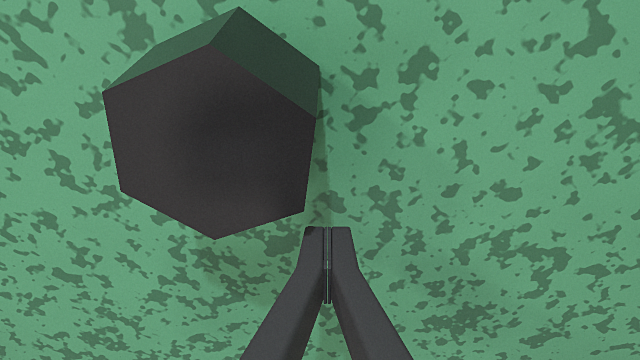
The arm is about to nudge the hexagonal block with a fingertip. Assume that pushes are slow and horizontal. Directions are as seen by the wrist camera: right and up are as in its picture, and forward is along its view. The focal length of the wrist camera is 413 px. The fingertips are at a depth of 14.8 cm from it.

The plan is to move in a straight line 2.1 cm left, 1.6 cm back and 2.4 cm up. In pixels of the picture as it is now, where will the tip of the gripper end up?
[263, 177]

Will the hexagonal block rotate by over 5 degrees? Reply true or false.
false
